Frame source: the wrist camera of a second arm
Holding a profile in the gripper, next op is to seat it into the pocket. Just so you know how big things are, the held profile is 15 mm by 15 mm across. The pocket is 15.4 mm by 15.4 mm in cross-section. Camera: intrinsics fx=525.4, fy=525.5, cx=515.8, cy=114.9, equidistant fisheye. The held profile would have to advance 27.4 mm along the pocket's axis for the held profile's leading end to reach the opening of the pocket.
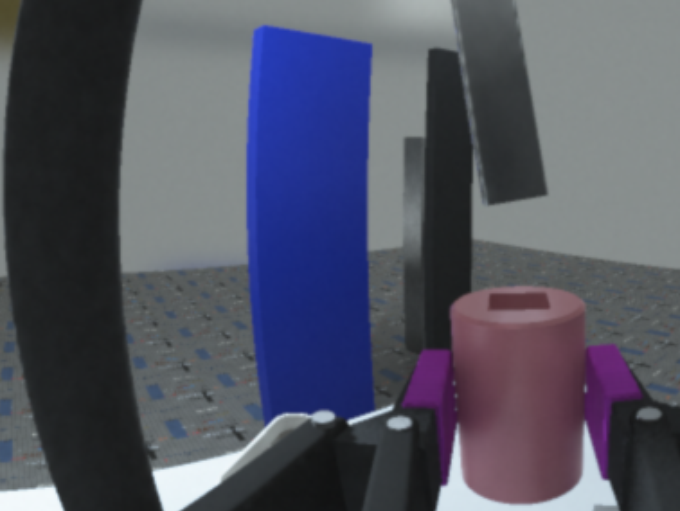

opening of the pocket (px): (518, 301)
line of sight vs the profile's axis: 85°
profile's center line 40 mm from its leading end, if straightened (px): (509, 33)
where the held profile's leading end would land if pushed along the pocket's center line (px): (516, 307)
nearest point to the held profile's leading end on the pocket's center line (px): (515, 196)
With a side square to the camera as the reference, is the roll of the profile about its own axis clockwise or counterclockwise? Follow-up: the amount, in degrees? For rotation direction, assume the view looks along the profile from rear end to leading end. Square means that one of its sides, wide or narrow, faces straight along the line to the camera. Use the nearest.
counterclockwise, 5°
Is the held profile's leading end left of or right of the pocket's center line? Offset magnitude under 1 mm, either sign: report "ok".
ok
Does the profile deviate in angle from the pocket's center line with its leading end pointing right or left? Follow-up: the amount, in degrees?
right, 8°
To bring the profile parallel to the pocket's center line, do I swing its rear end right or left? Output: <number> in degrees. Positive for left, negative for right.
-8
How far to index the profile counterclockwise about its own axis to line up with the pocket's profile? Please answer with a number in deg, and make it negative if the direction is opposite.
-5
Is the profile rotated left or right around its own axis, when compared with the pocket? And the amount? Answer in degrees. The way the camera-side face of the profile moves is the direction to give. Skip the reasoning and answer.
right, 5°
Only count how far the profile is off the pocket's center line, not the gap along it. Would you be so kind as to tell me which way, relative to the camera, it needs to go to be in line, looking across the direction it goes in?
Away from the camera
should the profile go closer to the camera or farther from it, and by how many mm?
farther from the camera, 5 mm
